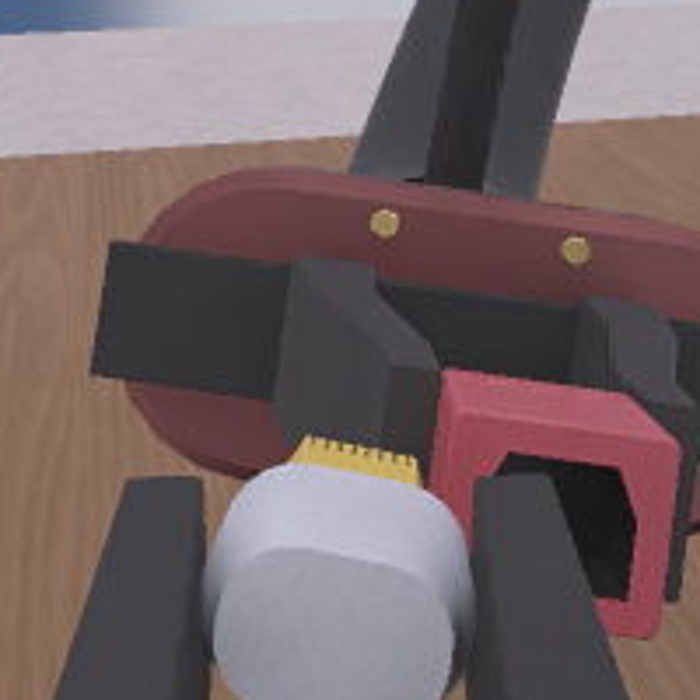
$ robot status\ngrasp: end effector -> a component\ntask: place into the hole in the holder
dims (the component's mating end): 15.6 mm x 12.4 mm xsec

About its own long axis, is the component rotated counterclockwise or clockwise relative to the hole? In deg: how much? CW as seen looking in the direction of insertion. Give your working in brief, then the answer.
Across its tip, its midline runs from [272, 493] to [427, 524]
Matched to the hole, that would run from [271, 496] to [427, 521]
So it's rolled about 3° clockwise
Final answer: Clockwise, 3 degrees
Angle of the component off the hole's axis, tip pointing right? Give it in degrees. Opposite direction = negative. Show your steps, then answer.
Tip at [349, 508]
30 mm back along its center line: [335, 620]
If it were straight, that would be at [350, 621]
The difference has a component of 14.6 px left
At about 13.13 px/mm, that's 14.6 / 13.13 = 1.1 mm
Its tail end leans asin(1.1 / 30) = 2° that way, so its tip points right
Final answer: 2
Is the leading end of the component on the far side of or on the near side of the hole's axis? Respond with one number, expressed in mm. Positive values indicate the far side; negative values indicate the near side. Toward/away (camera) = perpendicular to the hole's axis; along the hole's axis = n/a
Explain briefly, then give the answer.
Tip at [349, 508], hole at [555, 524]
Gap along the axis ≈ 3.2 mm
Pushed straight in, it lands at [349, 499]
Its miss has a component of 81.0 px to the near side
Scale that way ≈ 10.08 px/mm
Offset = 81.0 / 10.08 = 8.0 mm
Final answer: -8.0
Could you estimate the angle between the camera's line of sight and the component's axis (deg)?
16 degrees
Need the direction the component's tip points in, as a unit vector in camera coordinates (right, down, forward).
[0.04, 0.07, 1.00]
